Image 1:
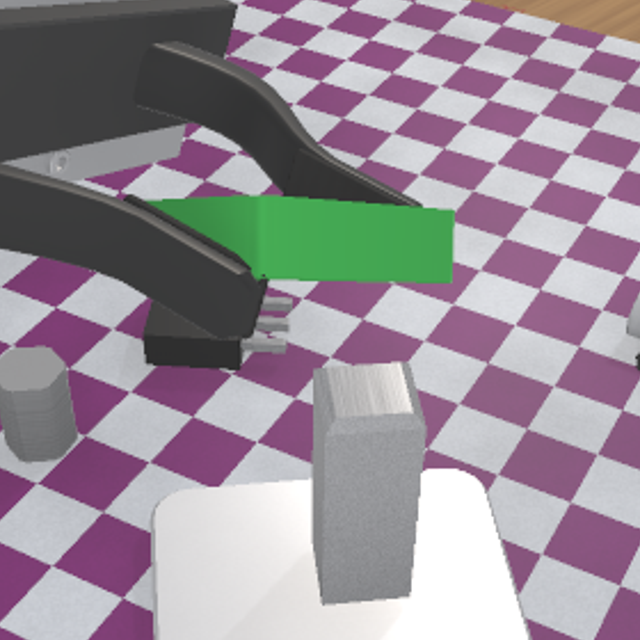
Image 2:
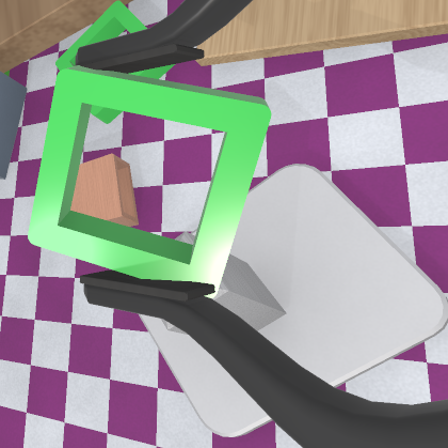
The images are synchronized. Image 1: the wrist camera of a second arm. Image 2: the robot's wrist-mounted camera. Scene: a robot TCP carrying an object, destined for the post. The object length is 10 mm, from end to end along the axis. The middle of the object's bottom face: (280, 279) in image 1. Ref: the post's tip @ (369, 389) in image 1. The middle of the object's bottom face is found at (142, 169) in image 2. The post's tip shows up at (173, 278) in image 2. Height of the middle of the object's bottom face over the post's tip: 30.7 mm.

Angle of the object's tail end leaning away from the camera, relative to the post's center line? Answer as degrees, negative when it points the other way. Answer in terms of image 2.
-31
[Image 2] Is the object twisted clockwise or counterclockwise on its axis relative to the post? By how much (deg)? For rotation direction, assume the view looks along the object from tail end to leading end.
34° counterclockwise
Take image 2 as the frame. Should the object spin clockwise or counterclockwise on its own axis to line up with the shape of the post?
Clockwise
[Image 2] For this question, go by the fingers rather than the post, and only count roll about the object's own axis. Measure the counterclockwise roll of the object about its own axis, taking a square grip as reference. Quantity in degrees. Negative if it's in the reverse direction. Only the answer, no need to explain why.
-17
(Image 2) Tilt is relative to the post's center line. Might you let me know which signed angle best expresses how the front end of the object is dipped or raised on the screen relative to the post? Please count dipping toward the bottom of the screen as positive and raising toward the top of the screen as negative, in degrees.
-20°
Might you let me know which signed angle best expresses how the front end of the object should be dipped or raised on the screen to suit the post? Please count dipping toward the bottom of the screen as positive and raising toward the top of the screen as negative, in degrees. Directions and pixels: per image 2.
+20°
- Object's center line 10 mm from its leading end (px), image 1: (280, 208)
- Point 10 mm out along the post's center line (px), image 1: (371, 342)
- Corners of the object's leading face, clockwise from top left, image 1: (103, 275), (294, 279), (457, 283), (260, 279)
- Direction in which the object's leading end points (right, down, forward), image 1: [-0.02, 0.99, 0.15]
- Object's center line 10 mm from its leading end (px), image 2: (135, 182)
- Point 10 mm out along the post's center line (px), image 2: (153, 271)
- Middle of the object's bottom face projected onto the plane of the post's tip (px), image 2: (203, 207)
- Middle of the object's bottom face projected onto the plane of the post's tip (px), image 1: (282, 435)
